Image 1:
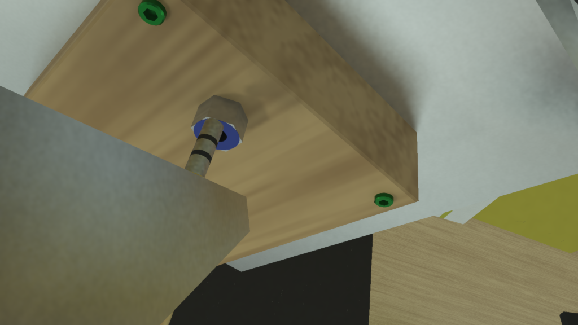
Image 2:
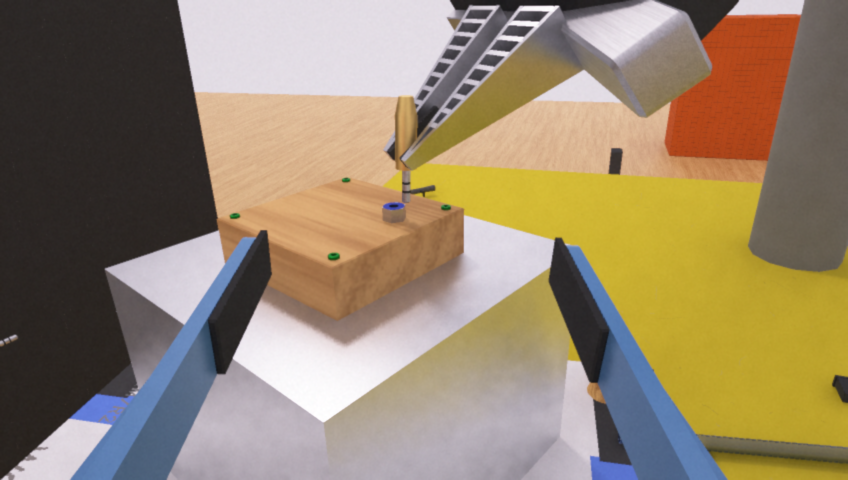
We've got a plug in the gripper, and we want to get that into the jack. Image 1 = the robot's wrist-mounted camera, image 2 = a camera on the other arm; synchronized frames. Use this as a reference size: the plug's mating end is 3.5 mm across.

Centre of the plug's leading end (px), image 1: (214,123)
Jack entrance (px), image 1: (216,134)
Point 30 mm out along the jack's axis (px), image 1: (167,287)
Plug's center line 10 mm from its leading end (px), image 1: (197,167)
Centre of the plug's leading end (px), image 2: (406,202)
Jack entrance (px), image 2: (393,206)
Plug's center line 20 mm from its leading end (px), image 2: (406,153)
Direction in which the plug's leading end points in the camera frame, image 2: [0.00, 0.93, 0.37]
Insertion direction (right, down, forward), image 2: [0.03, 0.91, 0.41]
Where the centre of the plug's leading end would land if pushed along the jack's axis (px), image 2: (406,206)
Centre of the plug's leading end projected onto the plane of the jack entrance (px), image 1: (217,116)

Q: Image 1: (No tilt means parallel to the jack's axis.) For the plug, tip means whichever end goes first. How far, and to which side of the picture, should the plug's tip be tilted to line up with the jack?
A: 3° to the left

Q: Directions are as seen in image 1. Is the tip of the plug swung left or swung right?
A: It's swung right.

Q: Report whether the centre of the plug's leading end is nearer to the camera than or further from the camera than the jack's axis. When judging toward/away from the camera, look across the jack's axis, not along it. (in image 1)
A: Nearer

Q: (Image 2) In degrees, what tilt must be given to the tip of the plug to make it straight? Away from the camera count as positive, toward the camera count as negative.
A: +2°

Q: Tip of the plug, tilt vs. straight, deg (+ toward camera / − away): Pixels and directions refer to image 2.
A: 2°
